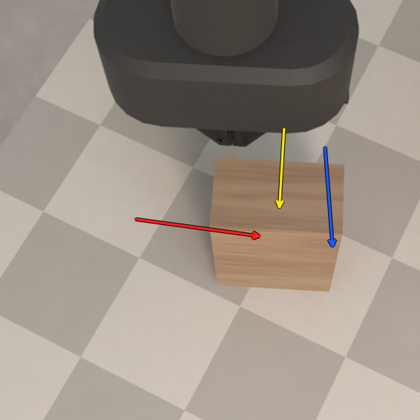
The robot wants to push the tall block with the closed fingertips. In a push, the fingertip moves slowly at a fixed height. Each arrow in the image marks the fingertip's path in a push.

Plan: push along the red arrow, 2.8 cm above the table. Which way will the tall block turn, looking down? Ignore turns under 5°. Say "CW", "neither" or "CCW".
neither
